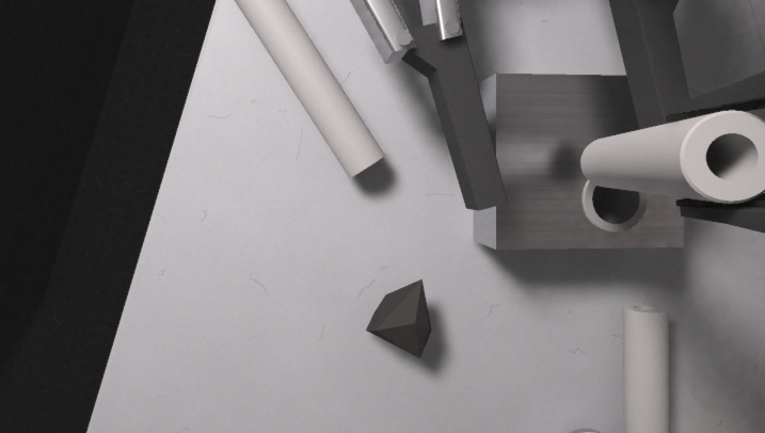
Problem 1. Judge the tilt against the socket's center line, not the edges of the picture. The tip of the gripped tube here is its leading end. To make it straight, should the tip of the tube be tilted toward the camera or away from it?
The tip should be tilted 15° toward the camera.
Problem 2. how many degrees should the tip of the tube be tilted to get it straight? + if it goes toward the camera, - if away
+15°
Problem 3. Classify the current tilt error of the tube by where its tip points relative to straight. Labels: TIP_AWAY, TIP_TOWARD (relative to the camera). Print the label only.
TIP_AWAY
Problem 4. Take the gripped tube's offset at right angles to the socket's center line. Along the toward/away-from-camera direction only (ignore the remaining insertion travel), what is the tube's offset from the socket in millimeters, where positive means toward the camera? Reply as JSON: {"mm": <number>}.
{"mm": 11.1}
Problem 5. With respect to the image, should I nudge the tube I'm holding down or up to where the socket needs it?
down
